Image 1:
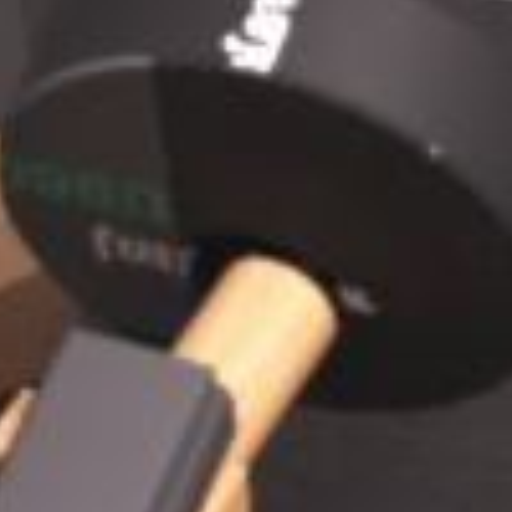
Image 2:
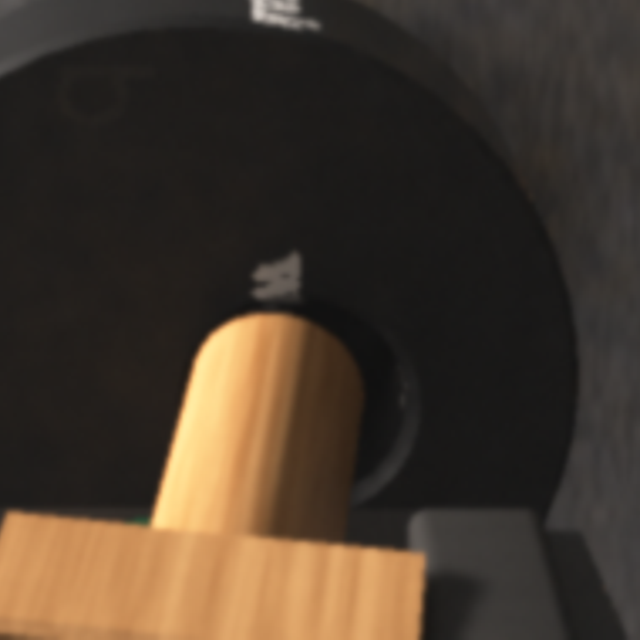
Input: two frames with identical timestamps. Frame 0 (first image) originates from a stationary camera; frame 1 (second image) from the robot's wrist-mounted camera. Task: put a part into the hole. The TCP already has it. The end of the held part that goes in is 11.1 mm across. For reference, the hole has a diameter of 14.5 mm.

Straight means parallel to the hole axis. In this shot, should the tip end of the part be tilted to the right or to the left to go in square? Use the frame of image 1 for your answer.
It should be tilted to the left.
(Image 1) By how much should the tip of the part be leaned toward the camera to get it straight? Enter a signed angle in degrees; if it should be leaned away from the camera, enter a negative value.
6°
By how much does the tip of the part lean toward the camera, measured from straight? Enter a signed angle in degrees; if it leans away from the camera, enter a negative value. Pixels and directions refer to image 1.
-6°
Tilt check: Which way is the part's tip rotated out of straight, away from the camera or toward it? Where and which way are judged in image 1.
The tip is rotated 6° away from the camera.
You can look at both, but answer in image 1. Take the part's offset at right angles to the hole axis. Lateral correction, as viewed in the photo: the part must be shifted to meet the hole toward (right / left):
Left
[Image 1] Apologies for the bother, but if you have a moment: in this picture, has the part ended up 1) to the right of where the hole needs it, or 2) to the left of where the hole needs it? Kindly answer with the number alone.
1
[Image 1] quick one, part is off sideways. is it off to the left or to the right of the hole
to the right
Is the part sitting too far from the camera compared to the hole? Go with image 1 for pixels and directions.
No
